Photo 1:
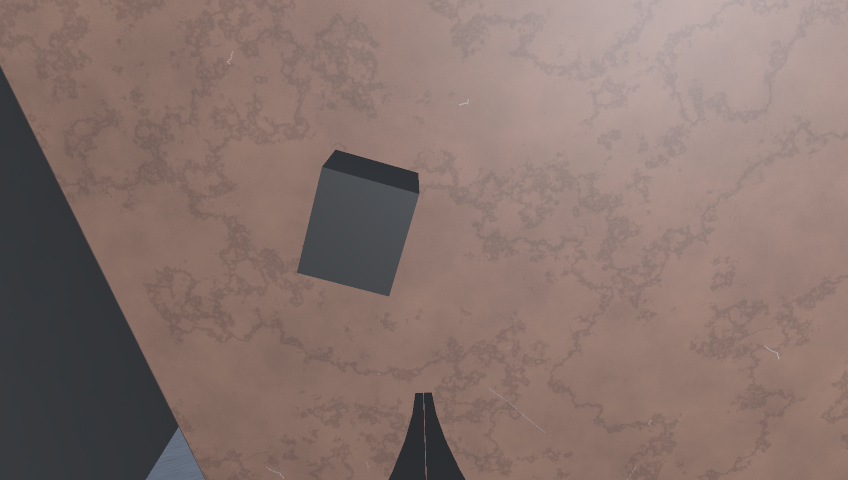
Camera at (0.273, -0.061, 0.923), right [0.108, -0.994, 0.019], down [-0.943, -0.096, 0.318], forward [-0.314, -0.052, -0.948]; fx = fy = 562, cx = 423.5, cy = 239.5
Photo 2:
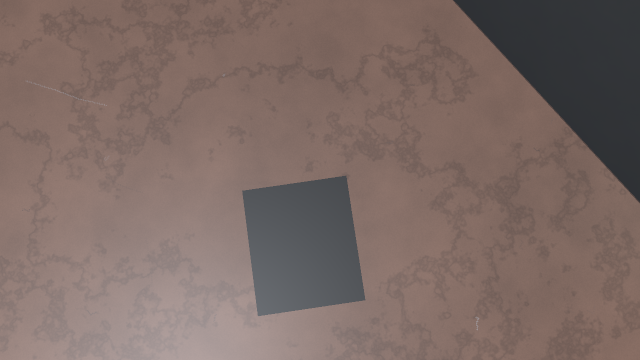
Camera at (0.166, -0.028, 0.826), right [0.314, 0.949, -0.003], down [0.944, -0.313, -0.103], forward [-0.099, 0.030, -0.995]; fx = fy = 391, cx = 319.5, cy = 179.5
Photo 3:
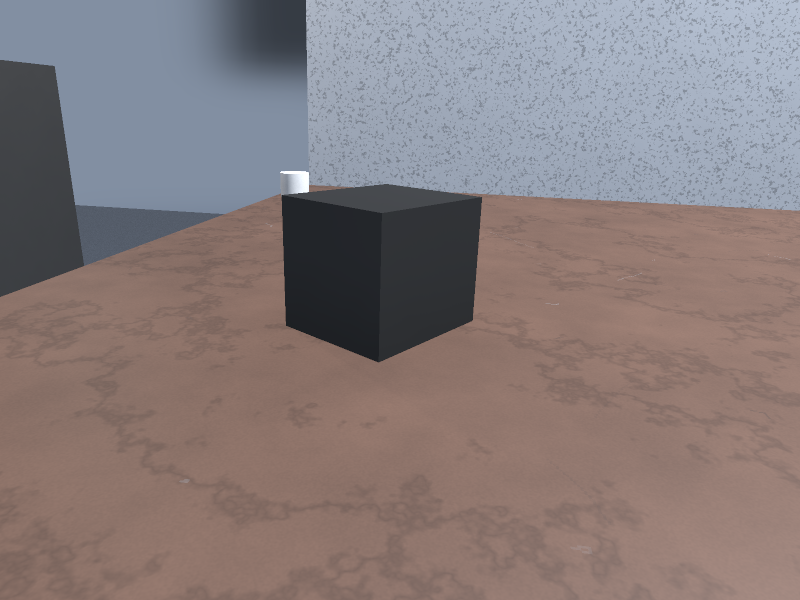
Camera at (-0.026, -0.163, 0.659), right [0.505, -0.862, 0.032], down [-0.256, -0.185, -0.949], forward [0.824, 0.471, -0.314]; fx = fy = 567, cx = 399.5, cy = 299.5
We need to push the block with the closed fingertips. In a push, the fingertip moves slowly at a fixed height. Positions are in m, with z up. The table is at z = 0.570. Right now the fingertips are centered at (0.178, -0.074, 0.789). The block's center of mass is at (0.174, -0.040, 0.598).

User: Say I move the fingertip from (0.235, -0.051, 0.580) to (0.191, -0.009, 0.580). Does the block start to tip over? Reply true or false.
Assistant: false
